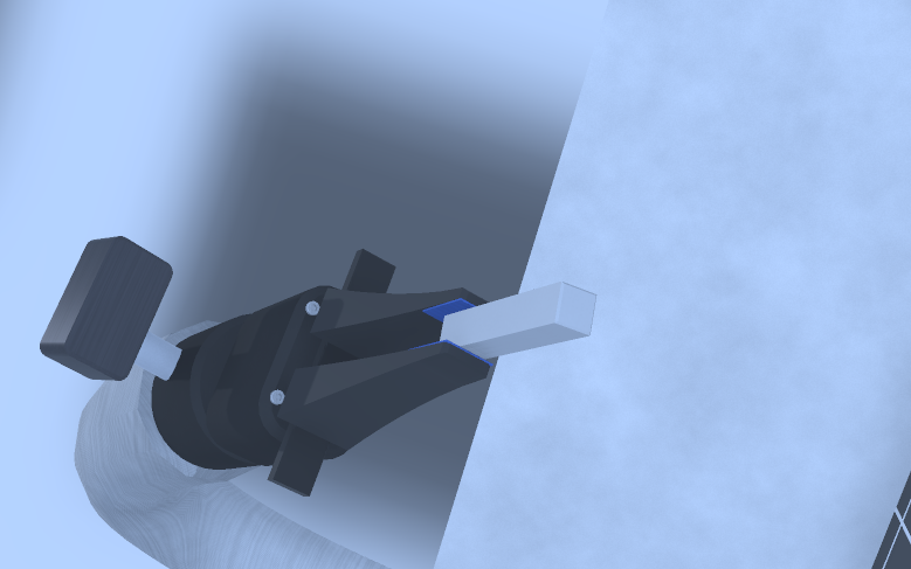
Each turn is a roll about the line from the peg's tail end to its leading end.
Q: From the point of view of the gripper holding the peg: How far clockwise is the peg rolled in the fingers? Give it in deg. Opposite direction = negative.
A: 9
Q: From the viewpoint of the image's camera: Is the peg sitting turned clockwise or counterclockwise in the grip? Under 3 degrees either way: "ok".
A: Counterclockwise
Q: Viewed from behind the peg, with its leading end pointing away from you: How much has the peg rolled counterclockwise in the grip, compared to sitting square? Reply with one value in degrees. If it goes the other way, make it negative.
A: -9
